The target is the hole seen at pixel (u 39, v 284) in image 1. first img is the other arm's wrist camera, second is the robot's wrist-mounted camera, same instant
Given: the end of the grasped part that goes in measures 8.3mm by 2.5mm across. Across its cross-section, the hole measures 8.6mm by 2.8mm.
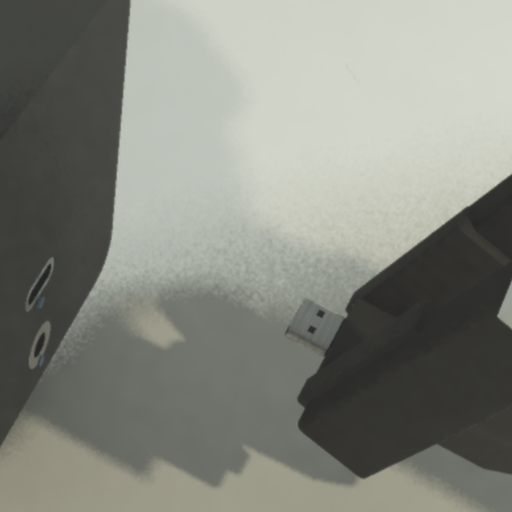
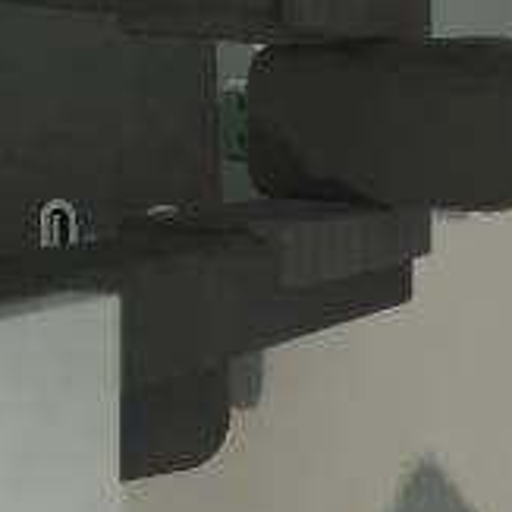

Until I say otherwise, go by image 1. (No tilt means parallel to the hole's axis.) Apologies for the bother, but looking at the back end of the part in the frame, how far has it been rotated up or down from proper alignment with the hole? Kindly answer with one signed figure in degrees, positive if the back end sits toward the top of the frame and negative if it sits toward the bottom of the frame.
-9°

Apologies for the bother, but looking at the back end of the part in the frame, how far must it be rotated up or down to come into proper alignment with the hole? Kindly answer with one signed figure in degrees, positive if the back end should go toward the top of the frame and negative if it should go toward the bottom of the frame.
+9°

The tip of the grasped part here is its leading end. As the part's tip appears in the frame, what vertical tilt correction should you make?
Tip tilted down

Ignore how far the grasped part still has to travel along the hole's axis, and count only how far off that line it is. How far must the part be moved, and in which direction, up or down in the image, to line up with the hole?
8.0 mm down

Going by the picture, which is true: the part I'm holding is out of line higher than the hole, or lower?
higher

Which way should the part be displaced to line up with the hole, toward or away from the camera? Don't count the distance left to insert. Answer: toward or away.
toward

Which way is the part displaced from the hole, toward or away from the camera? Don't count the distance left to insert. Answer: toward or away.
away

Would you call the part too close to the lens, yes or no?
No
